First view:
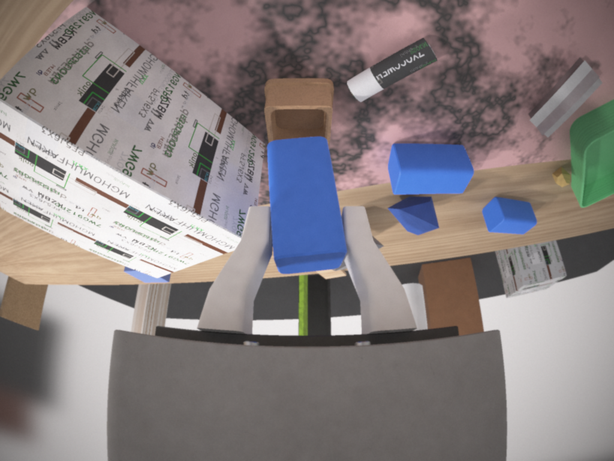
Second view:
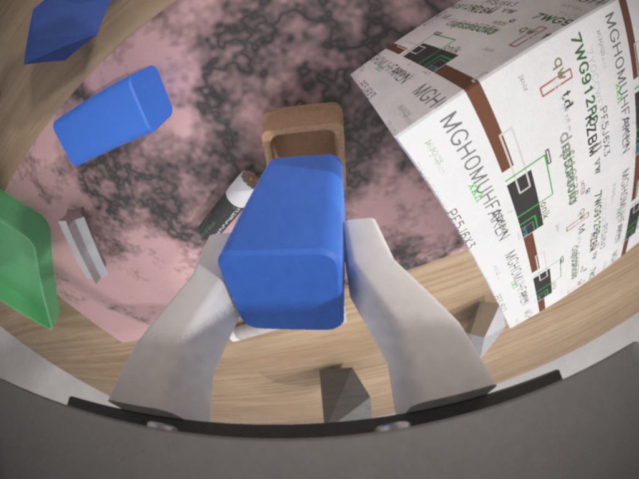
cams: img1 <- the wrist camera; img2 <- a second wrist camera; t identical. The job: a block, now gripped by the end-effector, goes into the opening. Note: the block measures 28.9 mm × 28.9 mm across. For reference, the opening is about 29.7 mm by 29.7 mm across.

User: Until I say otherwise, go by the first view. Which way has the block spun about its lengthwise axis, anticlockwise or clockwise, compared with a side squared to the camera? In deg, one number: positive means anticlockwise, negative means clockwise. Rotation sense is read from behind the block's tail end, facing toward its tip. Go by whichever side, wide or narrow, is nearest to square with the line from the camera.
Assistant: -3

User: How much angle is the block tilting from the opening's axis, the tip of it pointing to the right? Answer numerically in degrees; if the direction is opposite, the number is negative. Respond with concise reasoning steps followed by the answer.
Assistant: Tip at (297, 155)
50 mm back along its center line: (308, 249)
If it were straight, that would be at (295, 245)
The difference has a component of 13.6 px to the right
At about 2.39 px/mm, that's 13.6 / 2.39 = 5.7 mm
Its tail end leans asin(5.7 / 50) = 7° that way, so its tip points to the left
So: -7

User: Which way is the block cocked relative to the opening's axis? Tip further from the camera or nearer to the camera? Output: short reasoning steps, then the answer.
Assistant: If it were straight, the block would be seen about 46° from end-on
It's seen about 53° from end-on
Its tail end leans 53 - 46 = 7° further from the camera, so its tip points nearer to the camera
So: nearer

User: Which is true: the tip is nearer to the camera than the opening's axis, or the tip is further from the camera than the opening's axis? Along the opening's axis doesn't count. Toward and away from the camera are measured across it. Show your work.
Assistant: The first view: tip at (297, 155), opening at (298, 131)
The second view: tip at (307, 188), opening at (306, 163)
Let g be the gap along the axis, d the offset away from the first view's camera, and s the offset to the right in the first view
s ≈ -0.2 mm
In the first view it looks 12.2 mm out along the axis: 0.66 g + 0.75 d = 12.2
In the second view it looks 10.3 mm out along the axis: 0.48 g - 0.88 d + 0.05 s = 10.3
Solving: g = 19.6 mm, d = -1.0 mm
So: nearer

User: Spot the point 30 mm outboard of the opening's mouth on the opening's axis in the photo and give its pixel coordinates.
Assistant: (297, 172)

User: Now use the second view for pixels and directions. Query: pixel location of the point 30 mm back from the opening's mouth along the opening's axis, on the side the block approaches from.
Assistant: (307, 201)

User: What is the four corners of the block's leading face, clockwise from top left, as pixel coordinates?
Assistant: (268, 159), (339, 155), (343, 216), (279, 218)

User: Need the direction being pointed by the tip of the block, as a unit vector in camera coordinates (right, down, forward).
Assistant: [0.07, -0.61, 0.79]

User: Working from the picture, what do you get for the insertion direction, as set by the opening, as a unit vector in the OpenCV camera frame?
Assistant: [-0.05, -0.69, 0.73]

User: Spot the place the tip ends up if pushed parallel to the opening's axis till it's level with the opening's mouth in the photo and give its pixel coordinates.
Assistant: (306, 165)

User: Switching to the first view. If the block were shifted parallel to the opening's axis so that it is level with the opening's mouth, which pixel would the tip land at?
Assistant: (298, 129)

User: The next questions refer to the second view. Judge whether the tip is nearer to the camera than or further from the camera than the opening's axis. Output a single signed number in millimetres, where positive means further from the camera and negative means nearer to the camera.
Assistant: 1.1
